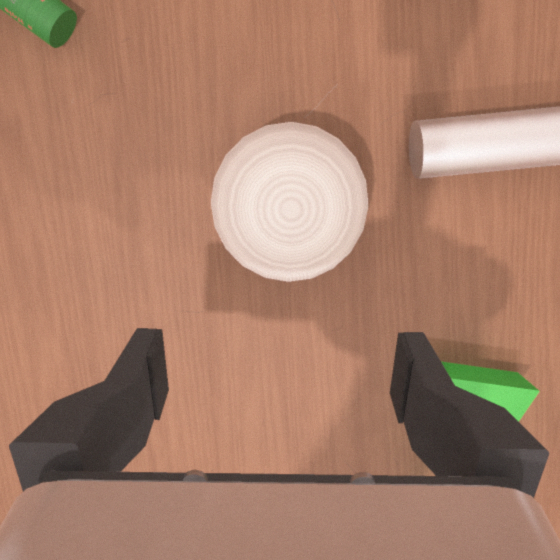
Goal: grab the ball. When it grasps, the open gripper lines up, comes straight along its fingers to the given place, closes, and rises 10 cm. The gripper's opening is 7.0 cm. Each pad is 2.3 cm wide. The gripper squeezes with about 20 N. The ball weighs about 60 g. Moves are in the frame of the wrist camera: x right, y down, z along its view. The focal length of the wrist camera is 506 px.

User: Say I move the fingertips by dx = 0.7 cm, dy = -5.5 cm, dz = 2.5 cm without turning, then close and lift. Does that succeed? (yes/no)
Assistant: yes

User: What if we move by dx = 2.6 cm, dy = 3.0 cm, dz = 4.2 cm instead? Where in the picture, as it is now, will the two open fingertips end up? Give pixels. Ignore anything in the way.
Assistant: [255, 420] and [435, 423]

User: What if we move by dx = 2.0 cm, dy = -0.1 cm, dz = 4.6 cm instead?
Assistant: [241, 340] and [416, 342]

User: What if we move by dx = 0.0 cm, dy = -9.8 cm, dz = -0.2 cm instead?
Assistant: [164, 40] and [394, 43]

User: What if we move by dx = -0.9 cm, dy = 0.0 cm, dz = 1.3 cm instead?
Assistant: [146, 353] and [356, 356]

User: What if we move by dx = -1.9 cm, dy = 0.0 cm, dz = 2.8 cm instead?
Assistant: [132, 347] and [325, 350]

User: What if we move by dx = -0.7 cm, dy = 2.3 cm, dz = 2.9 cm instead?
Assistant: [164, 409] and [355, 411]

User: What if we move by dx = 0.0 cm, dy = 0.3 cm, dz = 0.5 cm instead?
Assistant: [169, 365] and [389, 368]
